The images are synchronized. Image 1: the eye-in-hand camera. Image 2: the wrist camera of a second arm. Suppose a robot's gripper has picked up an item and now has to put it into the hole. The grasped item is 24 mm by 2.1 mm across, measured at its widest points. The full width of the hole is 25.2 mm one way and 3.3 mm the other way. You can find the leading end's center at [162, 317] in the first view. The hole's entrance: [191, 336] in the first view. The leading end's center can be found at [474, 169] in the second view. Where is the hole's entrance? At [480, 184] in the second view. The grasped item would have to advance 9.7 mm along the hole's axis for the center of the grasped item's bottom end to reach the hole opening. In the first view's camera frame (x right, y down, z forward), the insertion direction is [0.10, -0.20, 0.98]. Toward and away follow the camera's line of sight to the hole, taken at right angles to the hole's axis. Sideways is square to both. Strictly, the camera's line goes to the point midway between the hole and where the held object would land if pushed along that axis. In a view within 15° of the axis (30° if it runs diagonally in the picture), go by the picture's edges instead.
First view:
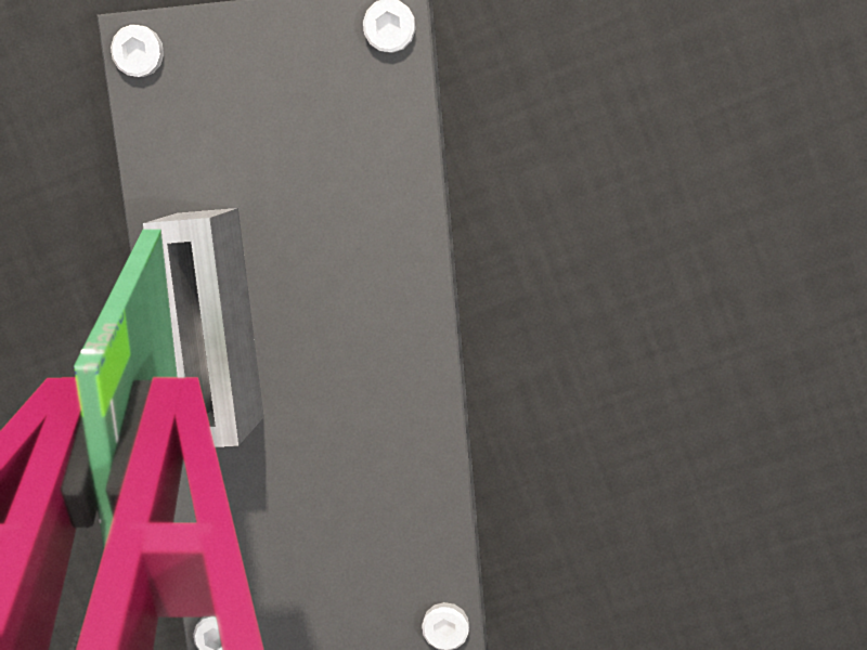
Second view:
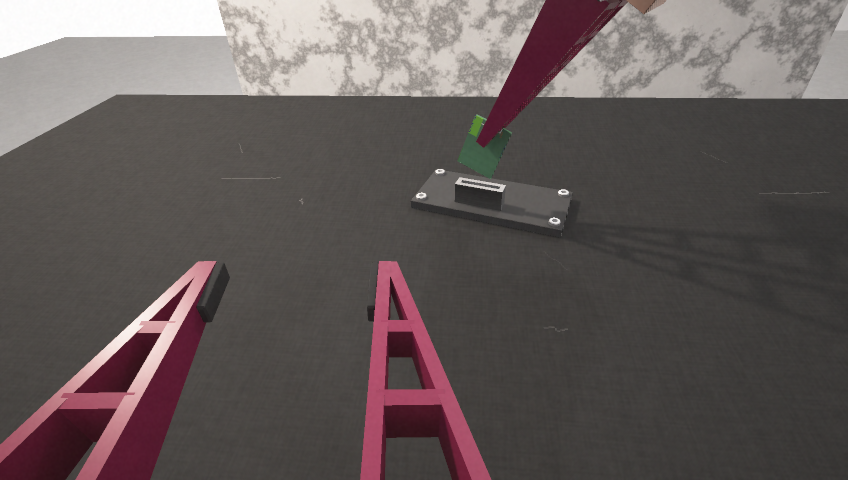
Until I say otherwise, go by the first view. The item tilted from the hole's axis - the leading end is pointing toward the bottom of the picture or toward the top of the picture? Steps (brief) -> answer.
Leading end at [162, 317]
30 mm back along its center line: [106, 460]
If it were straight, that would be at [57, 377]
The difference has a component of 97.4 px toward the bottom of the picture
At about 10.26 px/mm, that's 97.4 / 10.26 = 9.5 mm
Its tail end leans asin(9.5 / 30) = 18° that way, so its leading end points toward the top of the picture
Final answer: Up

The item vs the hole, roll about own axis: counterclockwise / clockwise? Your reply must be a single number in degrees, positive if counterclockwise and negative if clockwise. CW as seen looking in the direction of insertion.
-7
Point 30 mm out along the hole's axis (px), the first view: [103, 395]
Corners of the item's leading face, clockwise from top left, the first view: [143, 228], [161, 228], [180, 399], [163, 400]
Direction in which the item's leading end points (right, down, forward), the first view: [-0.03, -0.48, 0.88]
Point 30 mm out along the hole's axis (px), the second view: [482, 140]
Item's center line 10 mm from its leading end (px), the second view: [480, 155]
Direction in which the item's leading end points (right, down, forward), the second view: [-0.29, 0.74, 0.60]
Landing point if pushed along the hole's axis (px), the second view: [473, 183]
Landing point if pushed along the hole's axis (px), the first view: [187, 303]
